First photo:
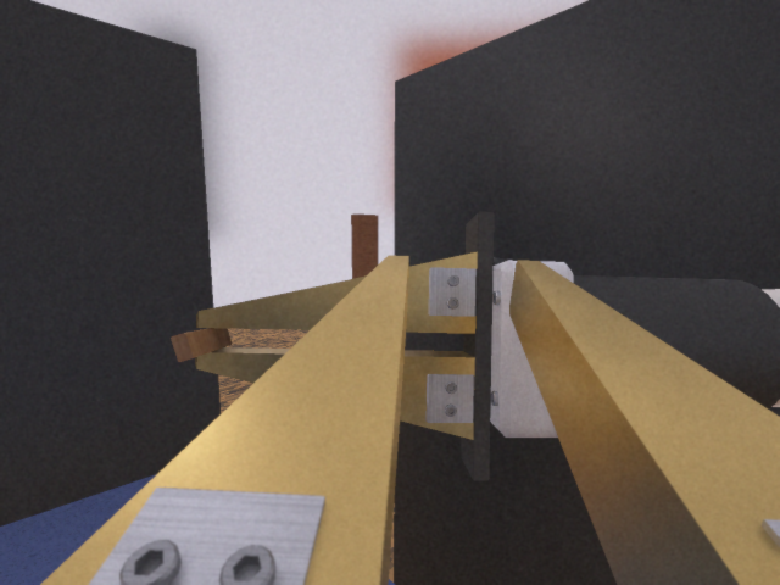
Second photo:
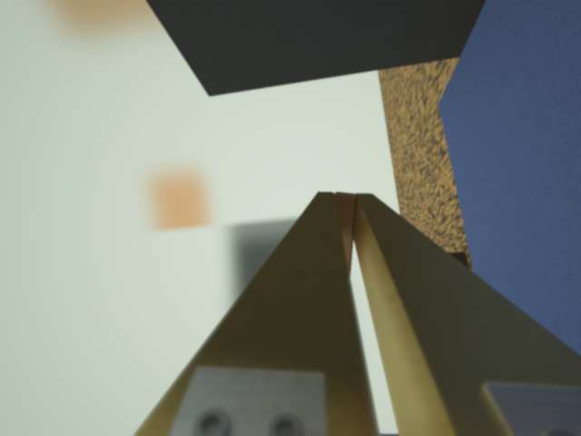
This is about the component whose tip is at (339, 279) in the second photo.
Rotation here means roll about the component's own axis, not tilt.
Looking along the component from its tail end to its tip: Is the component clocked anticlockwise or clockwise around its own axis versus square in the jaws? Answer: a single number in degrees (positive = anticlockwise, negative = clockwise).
-18
